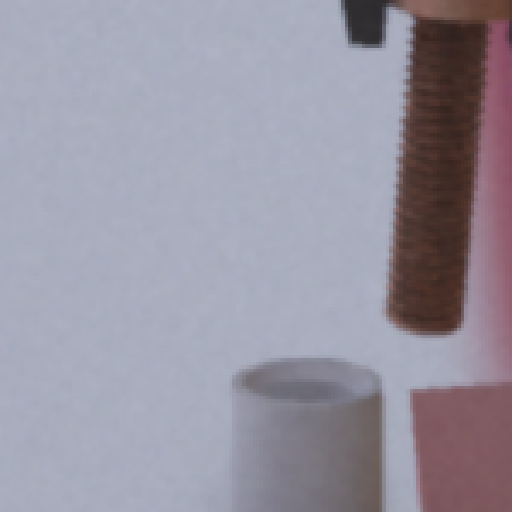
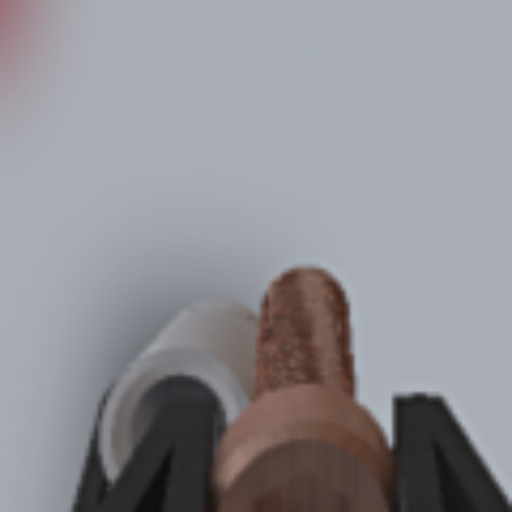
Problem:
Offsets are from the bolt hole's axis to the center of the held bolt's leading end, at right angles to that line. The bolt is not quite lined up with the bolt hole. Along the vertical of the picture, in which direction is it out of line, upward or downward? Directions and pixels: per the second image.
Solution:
Upward

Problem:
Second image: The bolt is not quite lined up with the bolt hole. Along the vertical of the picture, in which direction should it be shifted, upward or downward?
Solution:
Downward

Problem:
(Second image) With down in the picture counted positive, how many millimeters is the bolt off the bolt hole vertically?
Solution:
-15.1 mm

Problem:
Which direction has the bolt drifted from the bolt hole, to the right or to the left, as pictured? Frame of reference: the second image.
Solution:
It has drifted to the right.

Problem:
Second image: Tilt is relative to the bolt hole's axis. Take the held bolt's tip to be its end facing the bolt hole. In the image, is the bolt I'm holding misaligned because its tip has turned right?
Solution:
No

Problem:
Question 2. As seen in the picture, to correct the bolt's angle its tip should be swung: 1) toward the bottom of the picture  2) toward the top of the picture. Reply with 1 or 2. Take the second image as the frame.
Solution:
1

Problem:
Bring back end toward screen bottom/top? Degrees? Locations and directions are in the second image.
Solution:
Toward screen top, 11°
